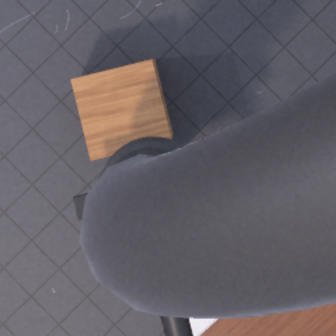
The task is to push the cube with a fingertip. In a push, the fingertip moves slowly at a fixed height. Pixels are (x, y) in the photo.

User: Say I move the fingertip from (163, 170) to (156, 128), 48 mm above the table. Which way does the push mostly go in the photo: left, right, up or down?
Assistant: up

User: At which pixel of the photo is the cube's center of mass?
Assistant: (124, 107)

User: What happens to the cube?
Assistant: It slides, and turns counterclockwise by about 10° (seen from above).
